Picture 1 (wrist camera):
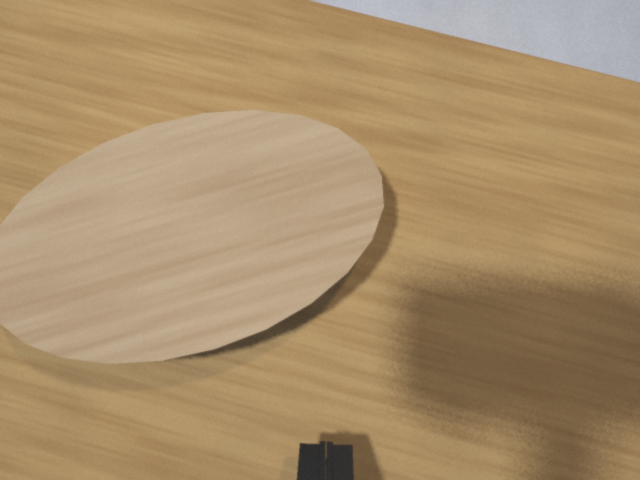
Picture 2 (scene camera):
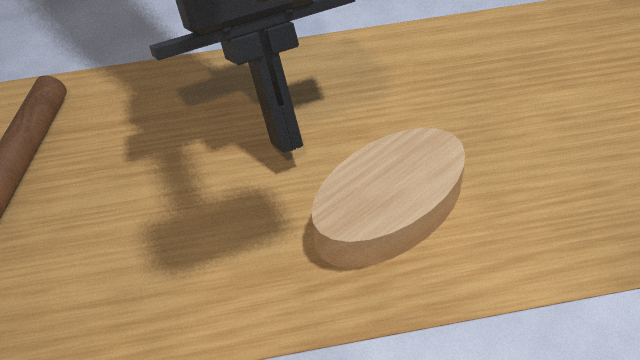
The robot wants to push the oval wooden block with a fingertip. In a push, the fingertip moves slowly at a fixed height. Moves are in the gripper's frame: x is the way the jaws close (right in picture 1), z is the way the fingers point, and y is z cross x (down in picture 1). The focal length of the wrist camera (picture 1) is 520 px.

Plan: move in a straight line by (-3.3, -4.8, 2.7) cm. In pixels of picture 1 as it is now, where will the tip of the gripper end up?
(200, 245)

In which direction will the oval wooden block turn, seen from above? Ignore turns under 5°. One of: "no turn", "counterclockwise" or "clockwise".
no turn
